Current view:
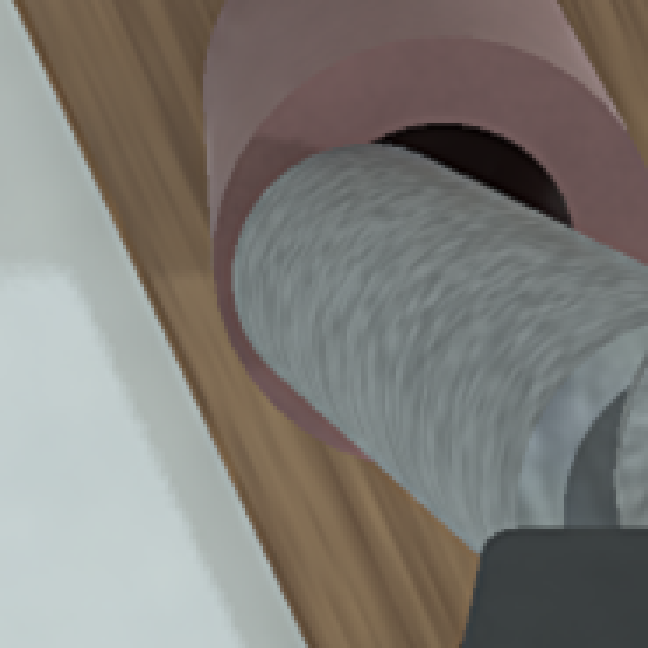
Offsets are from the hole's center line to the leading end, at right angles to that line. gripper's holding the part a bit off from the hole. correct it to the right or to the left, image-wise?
to the right
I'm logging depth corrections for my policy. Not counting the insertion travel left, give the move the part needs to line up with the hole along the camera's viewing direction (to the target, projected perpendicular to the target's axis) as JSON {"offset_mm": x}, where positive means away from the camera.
{"offset_mm": 0.8}
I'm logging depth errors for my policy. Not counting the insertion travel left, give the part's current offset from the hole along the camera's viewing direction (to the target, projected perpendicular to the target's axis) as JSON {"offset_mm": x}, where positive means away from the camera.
{"offset_mm": -0.8}
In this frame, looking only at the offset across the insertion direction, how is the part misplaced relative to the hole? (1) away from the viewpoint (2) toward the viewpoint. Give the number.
2
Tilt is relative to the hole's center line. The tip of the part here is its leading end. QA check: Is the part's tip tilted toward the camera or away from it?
The tip is tilted 4.9° away from the camera.
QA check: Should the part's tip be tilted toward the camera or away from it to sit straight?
The tip should be tilted 4.9° toward the camera.
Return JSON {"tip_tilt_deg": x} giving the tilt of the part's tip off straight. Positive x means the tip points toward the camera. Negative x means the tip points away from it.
{"tip_tilt_deg": -4.9}
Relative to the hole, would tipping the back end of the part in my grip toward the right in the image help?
No
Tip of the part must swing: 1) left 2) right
2
